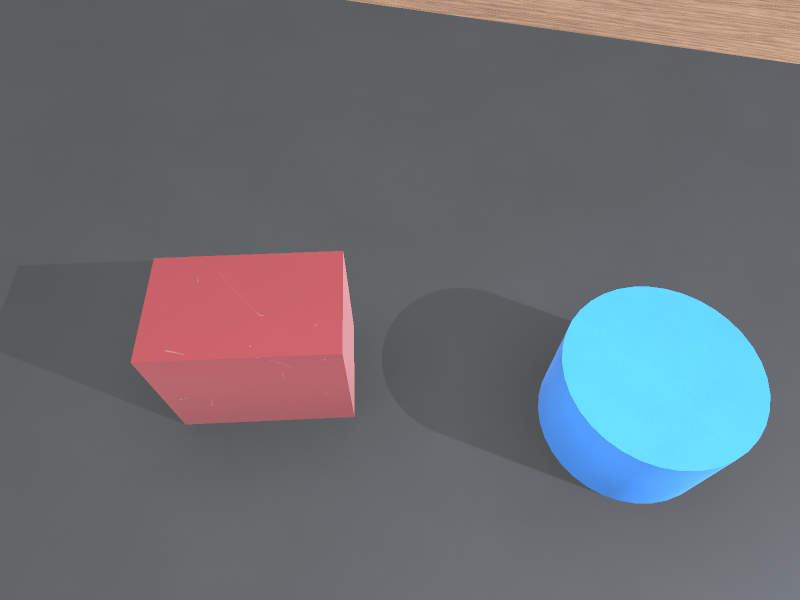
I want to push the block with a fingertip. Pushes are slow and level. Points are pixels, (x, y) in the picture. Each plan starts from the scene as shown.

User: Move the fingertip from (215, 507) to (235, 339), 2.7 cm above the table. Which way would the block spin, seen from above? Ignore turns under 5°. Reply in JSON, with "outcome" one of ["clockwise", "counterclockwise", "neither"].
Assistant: {"outcome": "clockwise"}

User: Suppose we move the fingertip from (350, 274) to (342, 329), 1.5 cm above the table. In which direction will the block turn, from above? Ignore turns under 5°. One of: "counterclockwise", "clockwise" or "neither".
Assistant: clockwise
